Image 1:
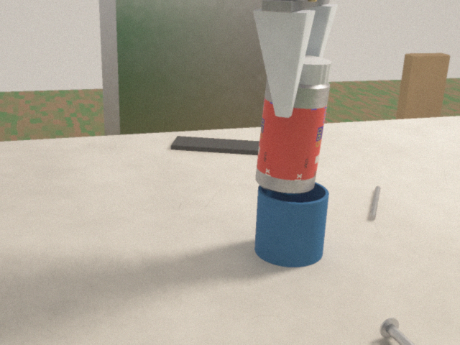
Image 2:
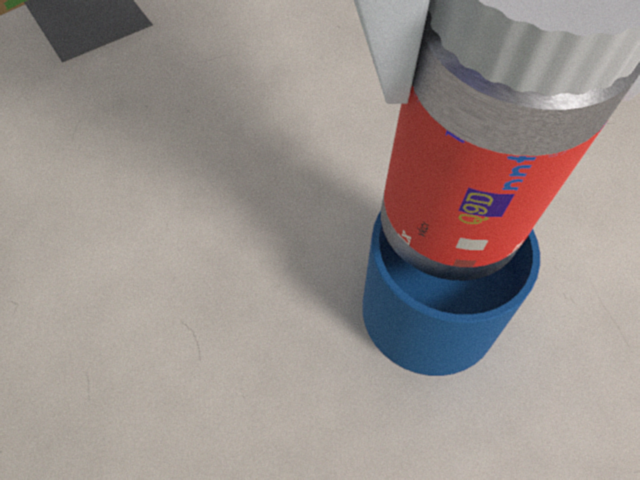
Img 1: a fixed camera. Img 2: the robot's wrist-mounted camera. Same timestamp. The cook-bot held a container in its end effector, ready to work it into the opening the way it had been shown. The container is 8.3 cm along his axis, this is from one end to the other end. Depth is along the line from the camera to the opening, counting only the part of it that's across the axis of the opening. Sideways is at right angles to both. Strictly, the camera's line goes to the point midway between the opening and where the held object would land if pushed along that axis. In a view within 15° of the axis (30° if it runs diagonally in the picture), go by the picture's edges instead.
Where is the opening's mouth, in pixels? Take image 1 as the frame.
(293, 189)
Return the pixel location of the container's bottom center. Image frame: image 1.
(284, 184)
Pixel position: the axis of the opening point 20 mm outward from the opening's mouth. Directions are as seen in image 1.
(295, 161)
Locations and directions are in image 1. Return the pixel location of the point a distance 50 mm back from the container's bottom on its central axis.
(294, 111)
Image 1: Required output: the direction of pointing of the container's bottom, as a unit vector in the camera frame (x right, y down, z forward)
[-0.09, 0.93, 0.36]
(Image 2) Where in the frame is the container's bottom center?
(449, 219)
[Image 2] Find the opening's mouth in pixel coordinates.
(455, 244)
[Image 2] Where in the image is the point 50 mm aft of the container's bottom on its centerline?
(500, 98)
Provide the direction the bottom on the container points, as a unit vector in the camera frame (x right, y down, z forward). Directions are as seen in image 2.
[-0.01, 0.47, 0.88]
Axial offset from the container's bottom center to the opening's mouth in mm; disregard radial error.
3 mm
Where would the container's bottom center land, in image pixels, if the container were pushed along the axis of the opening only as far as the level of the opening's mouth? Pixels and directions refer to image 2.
(447, 226)
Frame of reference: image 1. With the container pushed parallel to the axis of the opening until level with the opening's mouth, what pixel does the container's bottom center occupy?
(284, 189)
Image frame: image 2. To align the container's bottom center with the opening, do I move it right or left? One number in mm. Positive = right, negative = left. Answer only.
4
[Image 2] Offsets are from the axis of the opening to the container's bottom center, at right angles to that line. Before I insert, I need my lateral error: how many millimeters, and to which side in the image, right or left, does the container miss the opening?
4 mm, left
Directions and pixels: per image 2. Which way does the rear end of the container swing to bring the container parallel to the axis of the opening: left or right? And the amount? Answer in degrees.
left, 1.9°
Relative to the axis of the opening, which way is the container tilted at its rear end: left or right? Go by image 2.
right
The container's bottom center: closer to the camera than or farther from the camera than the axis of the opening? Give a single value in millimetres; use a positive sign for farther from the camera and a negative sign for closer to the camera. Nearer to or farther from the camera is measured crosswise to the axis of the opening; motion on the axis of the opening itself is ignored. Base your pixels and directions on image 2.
5
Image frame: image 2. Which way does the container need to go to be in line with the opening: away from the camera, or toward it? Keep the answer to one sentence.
It needs to go toward the camera.
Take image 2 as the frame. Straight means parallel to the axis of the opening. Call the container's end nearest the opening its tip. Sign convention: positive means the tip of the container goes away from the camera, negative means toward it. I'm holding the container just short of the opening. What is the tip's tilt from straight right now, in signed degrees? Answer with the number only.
2.7
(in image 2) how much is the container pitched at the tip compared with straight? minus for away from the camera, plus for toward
-2.7°
